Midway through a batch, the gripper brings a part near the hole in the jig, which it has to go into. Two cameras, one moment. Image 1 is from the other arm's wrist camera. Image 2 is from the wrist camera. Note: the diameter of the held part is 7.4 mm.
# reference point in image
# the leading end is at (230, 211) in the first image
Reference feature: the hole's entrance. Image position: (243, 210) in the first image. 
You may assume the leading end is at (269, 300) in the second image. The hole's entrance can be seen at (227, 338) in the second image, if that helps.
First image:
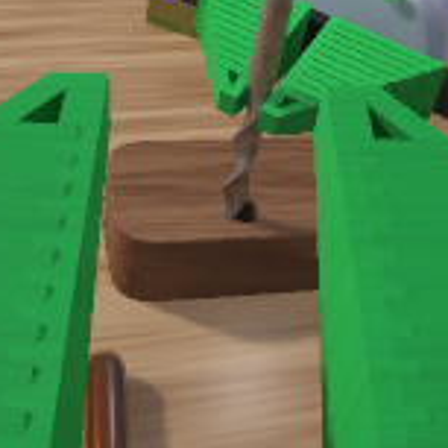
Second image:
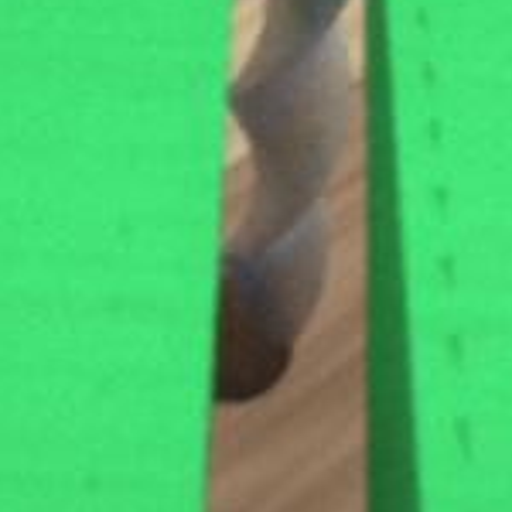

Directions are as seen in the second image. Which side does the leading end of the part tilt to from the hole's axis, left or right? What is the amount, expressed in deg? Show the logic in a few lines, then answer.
Leading end at (269, 300)
30 mm back along its center line: (292, 45)
If it were straight, that would be at (304, 45)
The difference has a component of 12.1 px left
At about 18.23 px/mm, that's 12.1 / 18.23 = 0.7 mm
Its top leans asin(0.7 / 30) = 1° that way, so its leading end points right
Final answer: right, 1°

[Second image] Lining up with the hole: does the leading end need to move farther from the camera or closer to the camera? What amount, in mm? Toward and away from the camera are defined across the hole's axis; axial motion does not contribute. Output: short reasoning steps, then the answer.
The second image: leading end at (269, 300), hole at (227, 338)
The first image: leading end at (230, 211), hole at (243, 210)
Let g be the gap along the axis, d the offset away from the second image's camera, and s the offset to the right in the second image
s ≈ 2.6 mm
In the second image it looks 2.8 mm out along the axis: 0.42 g + 0.91 d - 0.03 s = 2.8
In the first image it looks -1.1 mm out along the axis: 0.72 g - 0.64 d + 0.29 s = -1.1
Solving: g = 0.2 mm, d = 3.1 mm
Final answer: closer, 3.1 mm
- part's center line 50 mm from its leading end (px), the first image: (262, 72)
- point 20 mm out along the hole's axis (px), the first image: (254, 159)
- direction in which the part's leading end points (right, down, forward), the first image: [-0.12, 0.78, 0.61]
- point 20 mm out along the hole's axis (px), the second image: (242, 185)
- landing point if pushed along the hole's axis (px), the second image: (269, 301)
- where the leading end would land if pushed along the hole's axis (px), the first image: (230, 212)
